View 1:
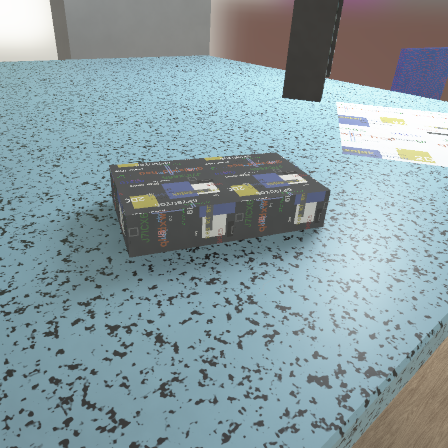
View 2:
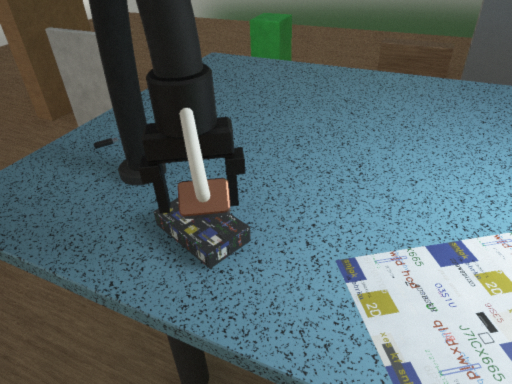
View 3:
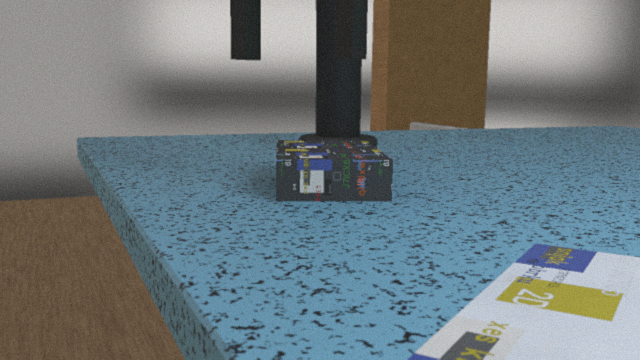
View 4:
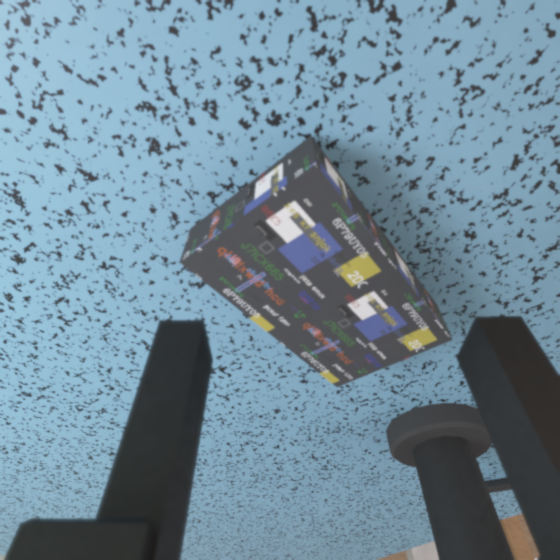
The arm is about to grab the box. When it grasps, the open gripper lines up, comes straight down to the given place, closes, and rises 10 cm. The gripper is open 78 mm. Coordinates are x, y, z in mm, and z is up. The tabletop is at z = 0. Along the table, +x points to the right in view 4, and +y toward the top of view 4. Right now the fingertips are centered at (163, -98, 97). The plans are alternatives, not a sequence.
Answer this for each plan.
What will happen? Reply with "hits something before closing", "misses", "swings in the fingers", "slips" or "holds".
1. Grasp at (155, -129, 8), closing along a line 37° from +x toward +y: hits something before closing
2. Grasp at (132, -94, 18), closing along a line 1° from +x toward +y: hits something before closing
